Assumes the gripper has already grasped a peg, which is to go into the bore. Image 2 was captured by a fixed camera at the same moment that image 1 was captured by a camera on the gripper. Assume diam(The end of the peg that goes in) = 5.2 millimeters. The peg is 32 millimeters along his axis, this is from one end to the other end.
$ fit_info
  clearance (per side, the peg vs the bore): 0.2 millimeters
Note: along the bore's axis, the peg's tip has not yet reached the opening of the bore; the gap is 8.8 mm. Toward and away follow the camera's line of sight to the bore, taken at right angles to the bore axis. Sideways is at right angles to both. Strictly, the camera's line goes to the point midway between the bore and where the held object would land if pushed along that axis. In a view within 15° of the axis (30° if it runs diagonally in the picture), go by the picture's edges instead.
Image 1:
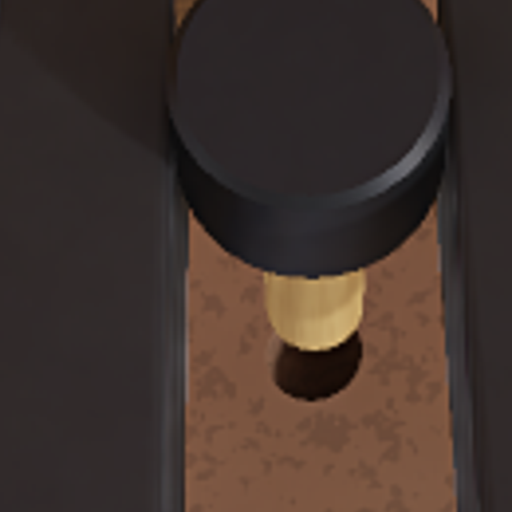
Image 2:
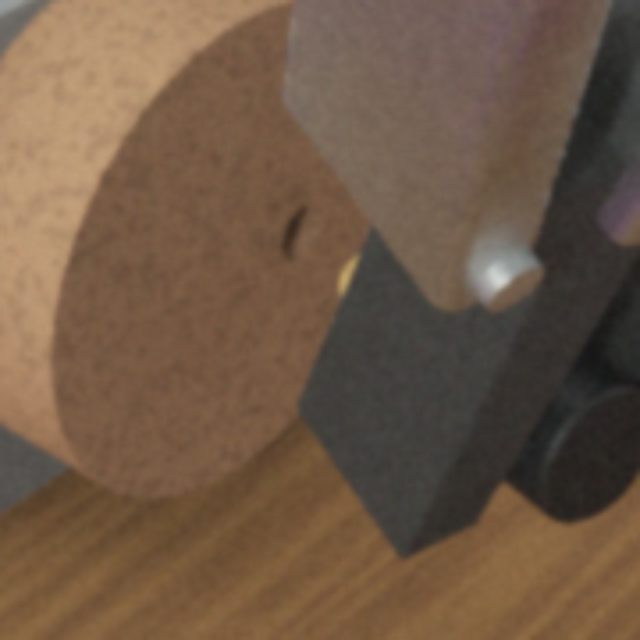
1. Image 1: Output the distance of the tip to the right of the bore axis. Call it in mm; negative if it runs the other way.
2.0
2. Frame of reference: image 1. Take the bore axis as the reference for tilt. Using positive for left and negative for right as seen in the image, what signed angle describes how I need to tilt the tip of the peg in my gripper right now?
-12°
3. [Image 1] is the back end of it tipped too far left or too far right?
right
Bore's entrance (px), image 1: (314, 353)
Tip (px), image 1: (314, 303)
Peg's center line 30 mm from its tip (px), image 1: (308, 86)
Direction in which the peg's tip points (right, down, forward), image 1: [0.02, 0.42, 0.91]
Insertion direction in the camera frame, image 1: [0.22, 0.41, 0.89]
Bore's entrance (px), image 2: (301, 232)
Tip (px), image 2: (361, 277)
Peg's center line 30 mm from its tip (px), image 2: (588, 448)
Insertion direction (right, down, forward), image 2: [-0.75, -0.32, 0.58]
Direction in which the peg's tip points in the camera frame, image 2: [-0.60, -0.38, 0.70]
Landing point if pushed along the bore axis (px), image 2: (287, 240)
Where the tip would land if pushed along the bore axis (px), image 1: (348, 353)
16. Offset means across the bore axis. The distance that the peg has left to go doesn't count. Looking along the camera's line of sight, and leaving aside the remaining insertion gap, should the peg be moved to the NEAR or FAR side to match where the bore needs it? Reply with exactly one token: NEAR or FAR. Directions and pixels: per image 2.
FAR
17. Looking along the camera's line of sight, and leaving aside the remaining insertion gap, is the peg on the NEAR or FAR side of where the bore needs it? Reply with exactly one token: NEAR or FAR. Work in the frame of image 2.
NEAR
